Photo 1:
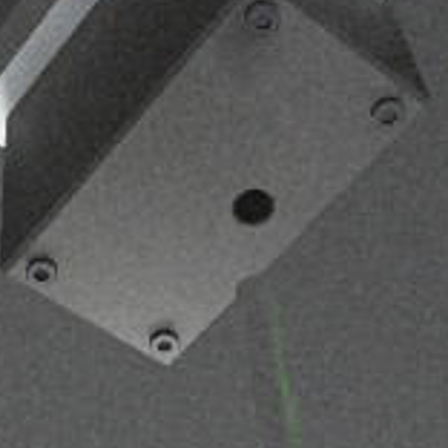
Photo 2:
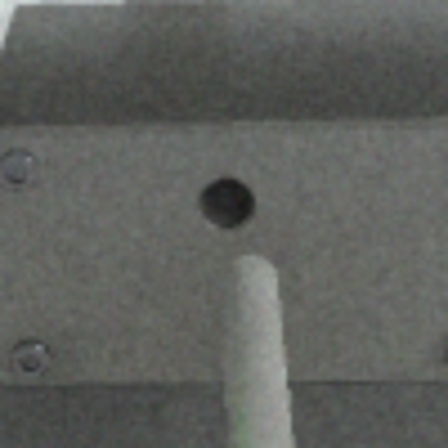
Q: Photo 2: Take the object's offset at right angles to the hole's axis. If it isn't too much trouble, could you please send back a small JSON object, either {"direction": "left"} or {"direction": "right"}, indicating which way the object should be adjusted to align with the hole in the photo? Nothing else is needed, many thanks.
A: {"direction": "left"}

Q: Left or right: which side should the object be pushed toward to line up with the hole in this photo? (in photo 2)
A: left
